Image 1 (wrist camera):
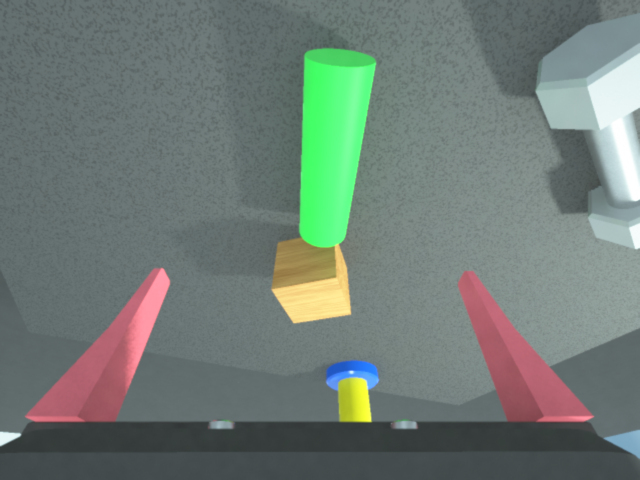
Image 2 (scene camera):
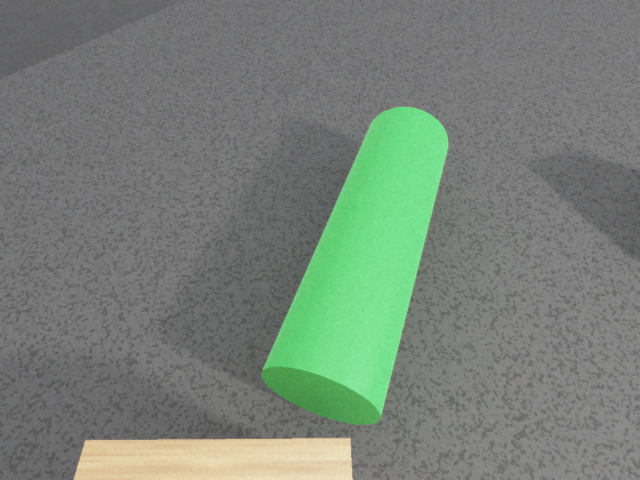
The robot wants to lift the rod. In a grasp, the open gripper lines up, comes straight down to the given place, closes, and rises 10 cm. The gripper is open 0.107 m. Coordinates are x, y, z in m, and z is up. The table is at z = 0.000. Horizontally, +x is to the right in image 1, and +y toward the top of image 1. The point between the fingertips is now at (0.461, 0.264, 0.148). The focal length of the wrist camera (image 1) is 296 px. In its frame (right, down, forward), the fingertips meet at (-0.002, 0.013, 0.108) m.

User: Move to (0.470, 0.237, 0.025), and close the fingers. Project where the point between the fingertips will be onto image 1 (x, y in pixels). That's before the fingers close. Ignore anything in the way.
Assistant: (328, 167)

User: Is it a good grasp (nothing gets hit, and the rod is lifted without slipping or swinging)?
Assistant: Yes

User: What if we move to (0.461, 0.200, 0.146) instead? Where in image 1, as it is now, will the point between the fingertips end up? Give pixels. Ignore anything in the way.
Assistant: (316, 351)

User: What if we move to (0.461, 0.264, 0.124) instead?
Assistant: (315, 231)

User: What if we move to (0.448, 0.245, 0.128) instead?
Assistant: (286, 267)

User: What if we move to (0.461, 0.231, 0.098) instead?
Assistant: (316, 243)

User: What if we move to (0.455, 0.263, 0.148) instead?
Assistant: (298, 278)

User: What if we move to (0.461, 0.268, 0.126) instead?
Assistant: (315, 227)

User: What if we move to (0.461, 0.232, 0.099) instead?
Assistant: (316, 243)
